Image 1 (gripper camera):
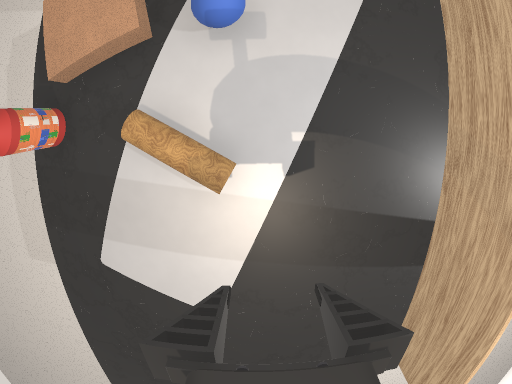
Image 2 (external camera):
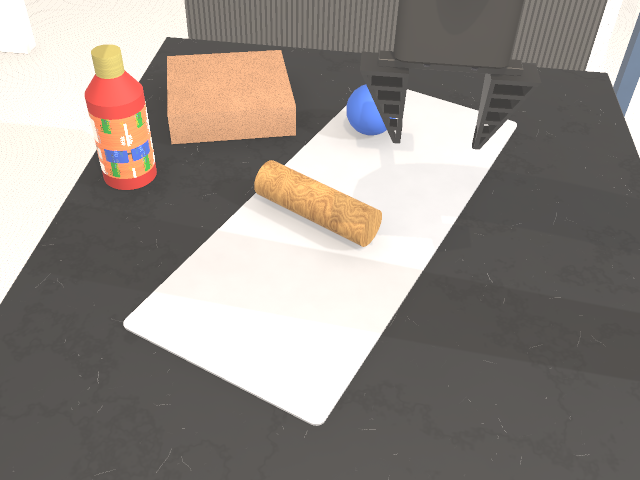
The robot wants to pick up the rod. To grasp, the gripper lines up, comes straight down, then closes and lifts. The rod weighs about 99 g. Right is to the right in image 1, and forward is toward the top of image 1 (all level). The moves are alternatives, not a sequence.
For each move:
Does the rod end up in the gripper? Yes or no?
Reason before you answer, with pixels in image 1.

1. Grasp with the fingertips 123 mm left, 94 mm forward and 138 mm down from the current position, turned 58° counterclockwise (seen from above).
Open fingertips: (149, 160) and (170, 117)
Their height above the table: 19 mm
Way in: clear.
The fingers overlap it by 21 mm from their tips.
Width at the pads: 39 mm
Once gripped, the pads press on it head-on.
Weight: about 99 g
Center of mass: (177, 150), 26 mm horizontally from the middle of where it's gripped
The pads can hold that.
Answer: Yes

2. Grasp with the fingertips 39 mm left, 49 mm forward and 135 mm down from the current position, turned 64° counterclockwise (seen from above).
Open fingertips: (221, 200) and (242, 154)
Their height above the table: 22 mm
Way in: clear.
The fingers overlap it by 18 mm from their tips.
They only catch its edge, so the first finger pushes it aside.
Answer: No

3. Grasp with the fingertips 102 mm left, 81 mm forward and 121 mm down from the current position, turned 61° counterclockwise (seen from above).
Open fingertips: (162, 174) and (183, 127)
Their height above the table: 35 mm
Way in: clear.
The fingers overlap it by 4 mm from their tips.
They meet a corner or a slope.
That's too steep for friction to hold.
Answer: No
